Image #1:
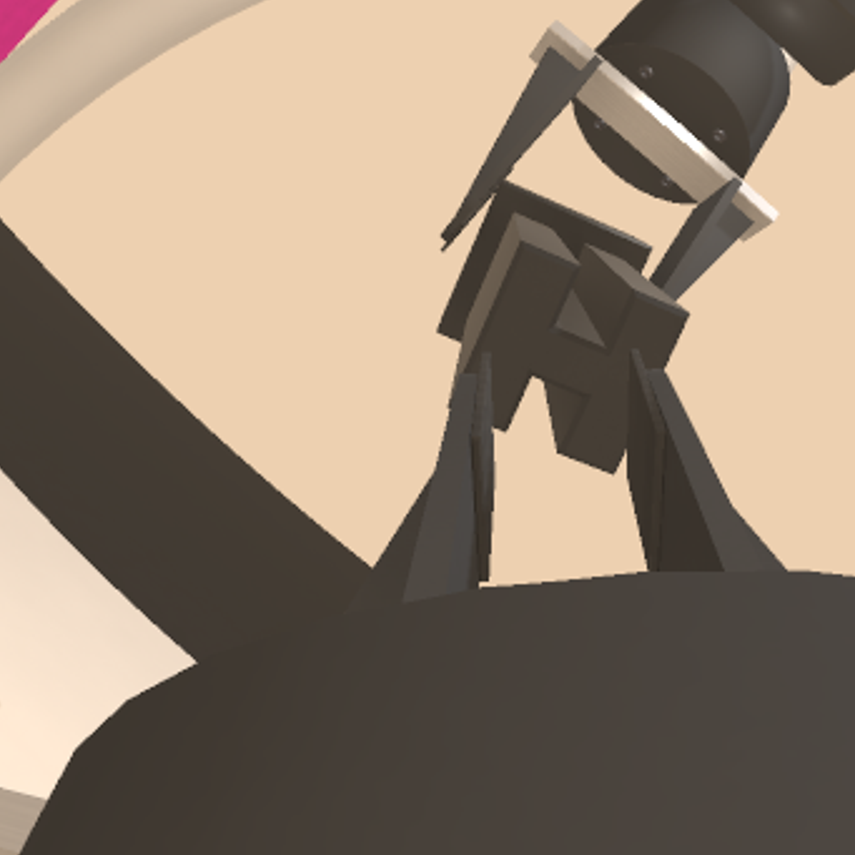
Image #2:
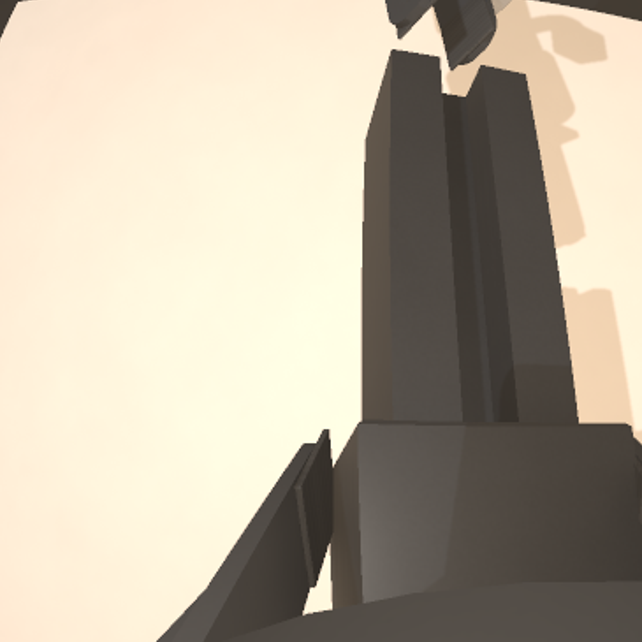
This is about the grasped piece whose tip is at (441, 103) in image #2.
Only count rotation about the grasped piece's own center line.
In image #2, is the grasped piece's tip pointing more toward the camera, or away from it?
away

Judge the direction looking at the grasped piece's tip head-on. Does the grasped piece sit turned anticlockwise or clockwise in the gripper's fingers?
anticlockwise
